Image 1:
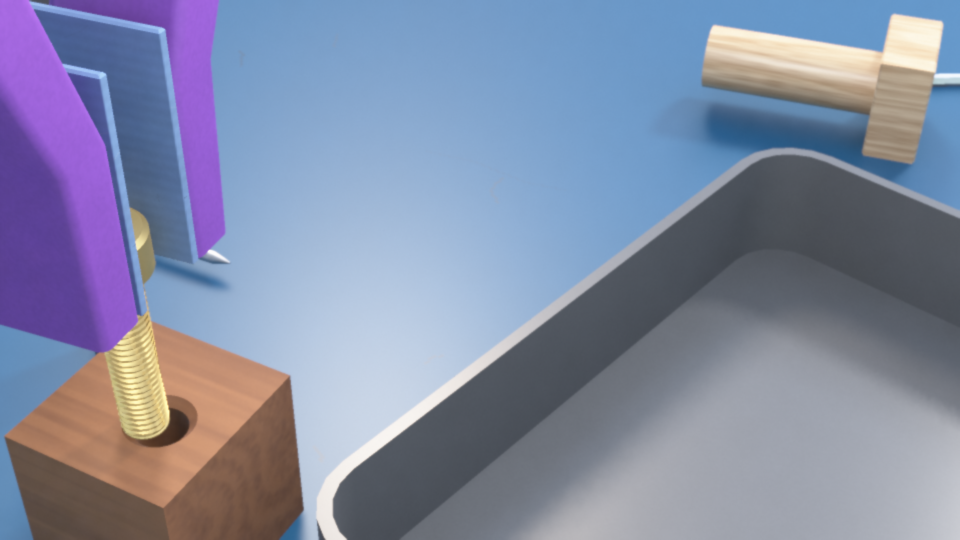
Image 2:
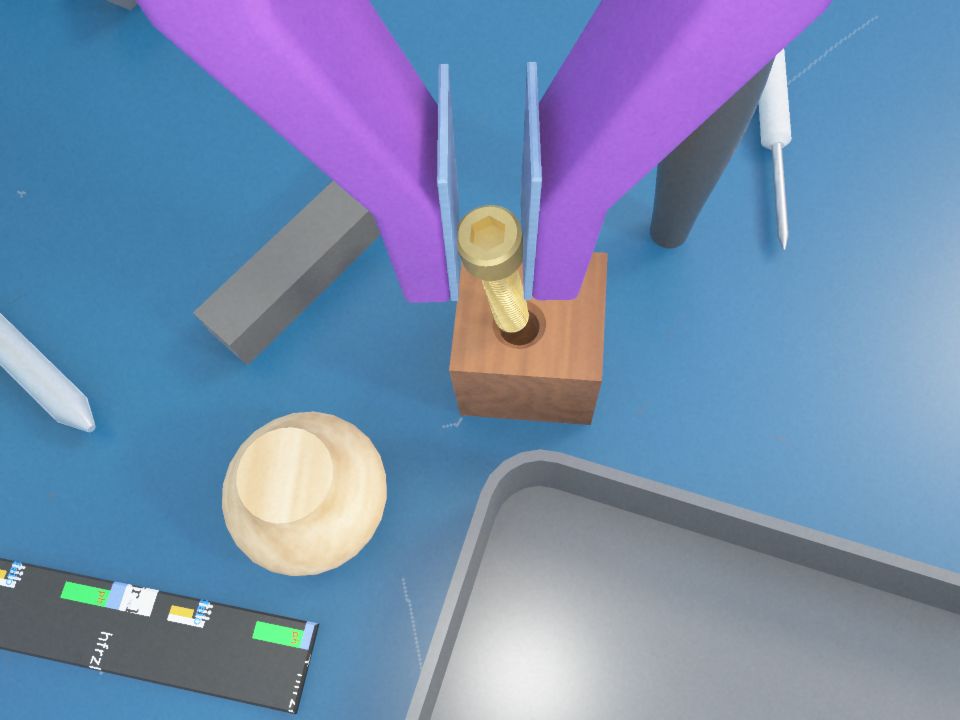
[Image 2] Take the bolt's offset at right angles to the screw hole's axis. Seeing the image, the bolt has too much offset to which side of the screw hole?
The left

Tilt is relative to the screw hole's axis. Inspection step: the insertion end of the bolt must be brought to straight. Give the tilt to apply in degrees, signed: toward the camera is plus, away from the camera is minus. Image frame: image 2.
3°

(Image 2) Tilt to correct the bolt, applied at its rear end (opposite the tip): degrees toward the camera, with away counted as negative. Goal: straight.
-3°

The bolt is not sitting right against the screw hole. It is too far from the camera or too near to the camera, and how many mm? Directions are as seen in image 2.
Too far from the camera, by 1.5 mm.

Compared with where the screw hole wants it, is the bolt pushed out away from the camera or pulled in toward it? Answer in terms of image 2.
Pushed out

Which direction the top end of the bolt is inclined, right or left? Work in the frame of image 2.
It is inclined to the left.

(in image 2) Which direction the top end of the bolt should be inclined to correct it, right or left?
It should be inclined to the right.
